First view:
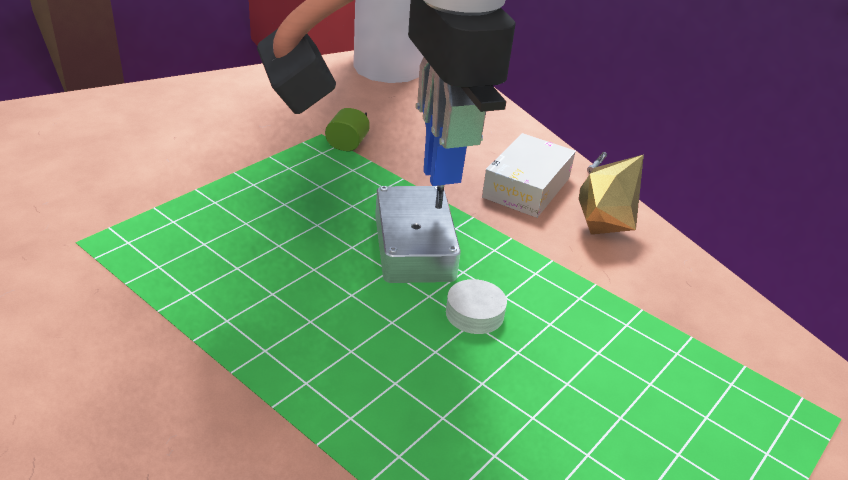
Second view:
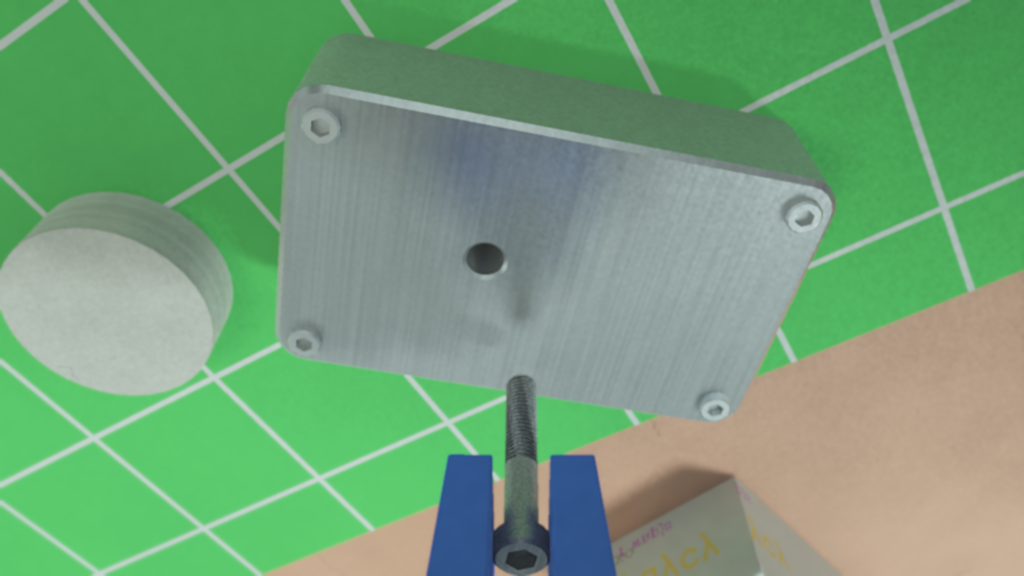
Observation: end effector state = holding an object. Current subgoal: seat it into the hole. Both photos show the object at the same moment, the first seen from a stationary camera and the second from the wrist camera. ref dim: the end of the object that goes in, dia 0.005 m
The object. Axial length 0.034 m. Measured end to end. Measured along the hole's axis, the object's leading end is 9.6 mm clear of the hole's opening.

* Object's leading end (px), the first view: (438, 207)
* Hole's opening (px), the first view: (416, 226)
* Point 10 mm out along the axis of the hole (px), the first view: (417, 214)
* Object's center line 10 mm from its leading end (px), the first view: (439, 195)
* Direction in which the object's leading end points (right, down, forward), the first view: [-0.08, 0.80, 0.60]
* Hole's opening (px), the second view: (485, 261)
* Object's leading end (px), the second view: (521, 384)
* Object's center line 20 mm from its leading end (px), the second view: (521, 477)
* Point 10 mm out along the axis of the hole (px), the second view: (482, 297)
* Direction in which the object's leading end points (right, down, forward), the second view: [0.01, -0.57, 0.82]
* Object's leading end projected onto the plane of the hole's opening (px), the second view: (521, 347)
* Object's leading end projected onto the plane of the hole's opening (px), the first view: (437, 218)

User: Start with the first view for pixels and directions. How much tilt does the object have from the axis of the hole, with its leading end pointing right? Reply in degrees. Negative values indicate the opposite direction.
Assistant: 0

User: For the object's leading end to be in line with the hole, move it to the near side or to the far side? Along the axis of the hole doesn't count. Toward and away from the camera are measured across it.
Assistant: Near side

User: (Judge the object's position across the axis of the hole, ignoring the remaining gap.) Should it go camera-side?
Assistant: Yes.

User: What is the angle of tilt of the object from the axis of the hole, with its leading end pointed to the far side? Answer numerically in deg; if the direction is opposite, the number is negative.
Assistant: 0
